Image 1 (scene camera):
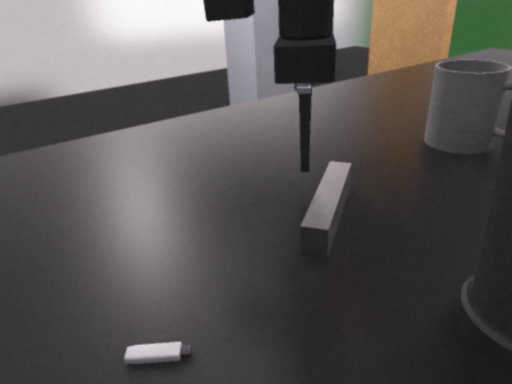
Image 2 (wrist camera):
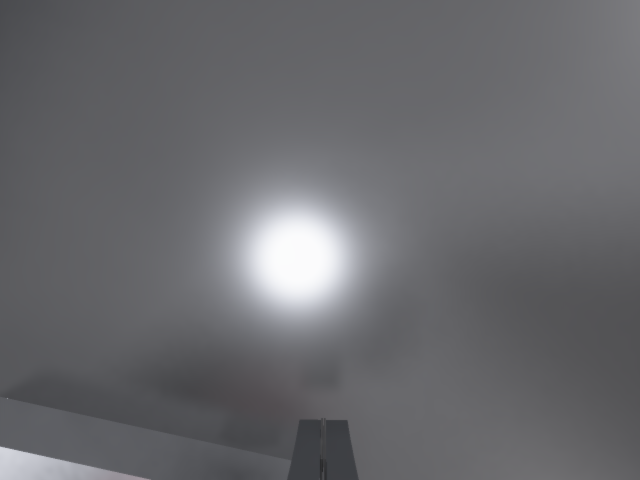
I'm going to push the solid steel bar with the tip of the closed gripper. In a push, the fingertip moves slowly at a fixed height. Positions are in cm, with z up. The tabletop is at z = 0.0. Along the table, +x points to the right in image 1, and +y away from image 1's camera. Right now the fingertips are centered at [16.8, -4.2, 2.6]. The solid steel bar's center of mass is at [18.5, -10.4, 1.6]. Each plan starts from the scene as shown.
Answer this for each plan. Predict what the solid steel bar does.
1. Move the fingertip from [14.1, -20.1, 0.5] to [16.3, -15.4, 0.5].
It slides along with almost no turn.
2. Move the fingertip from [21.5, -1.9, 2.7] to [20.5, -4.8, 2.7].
It slides along with almost no turn.
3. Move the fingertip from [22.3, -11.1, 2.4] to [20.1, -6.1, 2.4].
It slides, and turns counterclockwise by about 10° (seen from above).
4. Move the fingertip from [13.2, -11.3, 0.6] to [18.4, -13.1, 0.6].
It slides, and turns counterclockwise by about 20° (seen from above).
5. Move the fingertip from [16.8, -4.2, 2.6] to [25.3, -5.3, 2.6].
It slides, and turns clockwise by about 35° (seen from above).
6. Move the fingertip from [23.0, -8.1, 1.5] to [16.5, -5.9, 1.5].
It slides, and turns counterclockwise by about 35° (seen from above).
